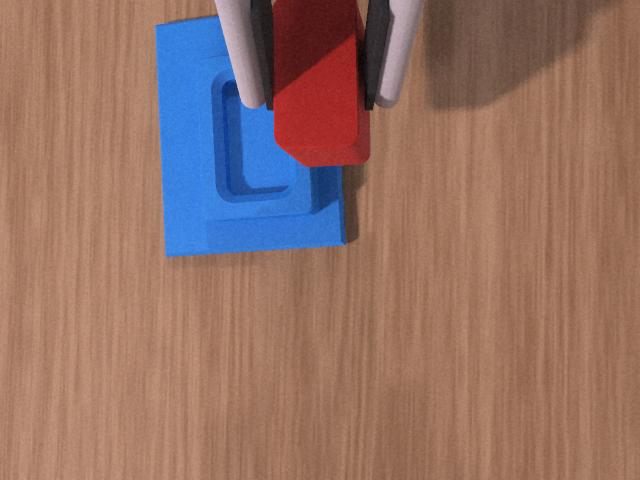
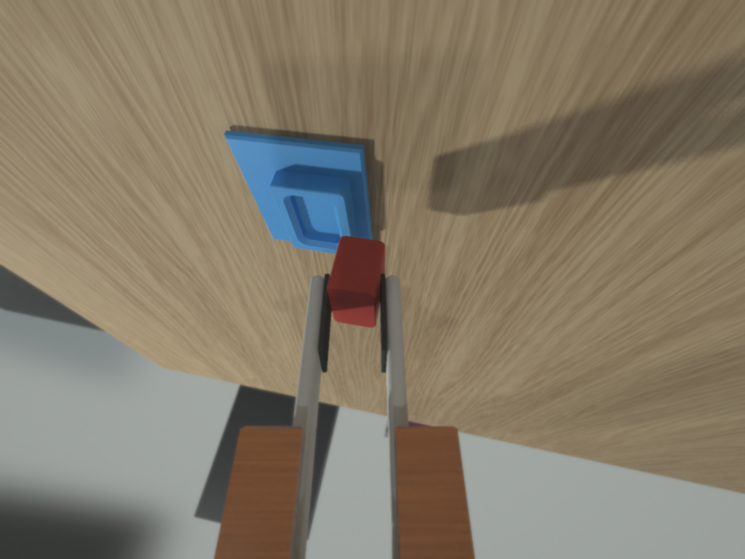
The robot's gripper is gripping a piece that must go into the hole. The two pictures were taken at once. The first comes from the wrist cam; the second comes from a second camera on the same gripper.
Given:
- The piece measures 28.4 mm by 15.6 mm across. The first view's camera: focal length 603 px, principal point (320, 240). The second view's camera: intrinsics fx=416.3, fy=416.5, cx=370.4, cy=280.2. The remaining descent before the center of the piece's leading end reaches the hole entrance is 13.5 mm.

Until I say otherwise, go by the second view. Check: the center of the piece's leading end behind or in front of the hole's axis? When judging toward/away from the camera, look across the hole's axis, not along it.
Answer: in front
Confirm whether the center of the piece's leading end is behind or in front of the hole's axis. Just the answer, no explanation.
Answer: in front
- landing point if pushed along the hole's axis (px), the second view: (371, 229)
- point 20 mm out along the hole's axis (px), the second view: (301, 268)
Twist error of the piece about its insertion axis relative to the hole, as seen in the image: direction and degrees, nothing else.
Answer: clockwise 2°
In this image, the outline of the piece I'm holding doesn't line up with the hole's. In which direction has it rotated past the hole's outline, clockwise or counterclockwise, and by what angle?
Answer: Clockwise, 2°.
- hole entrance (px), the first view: (252, 133)
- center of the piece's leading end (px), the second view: (363, 259)
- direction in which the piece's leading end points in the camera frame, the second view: [0.18, -0.87, 0.46]
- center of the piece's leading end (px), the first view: (332, 99)
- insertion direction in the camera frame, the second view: [0.20, -0.87, 0.45]
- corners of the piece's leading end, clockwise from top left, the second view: (339, 234), (385, 240), (384, 281), (345, 275)
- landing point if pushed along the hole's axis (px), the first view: (343, 114)
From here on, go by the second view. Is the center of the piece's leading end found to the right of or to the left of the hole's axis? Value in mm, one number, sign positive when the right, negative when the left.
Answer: 20.9
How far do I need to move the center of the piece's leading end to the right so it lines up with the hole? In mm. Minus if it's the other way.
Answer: -20.9
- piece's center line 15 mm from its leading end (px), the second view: (355, 296)
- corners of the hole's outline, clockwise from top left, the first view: (218, 78), (282, 70), (288, 190), (224, 195)
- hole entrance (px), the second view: (315, 224)
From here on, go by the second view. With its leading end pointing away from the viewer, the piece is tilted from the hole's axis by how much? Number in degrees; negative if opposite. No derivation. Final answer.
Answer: 1
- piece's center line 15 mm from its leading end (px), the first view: (319, 77)
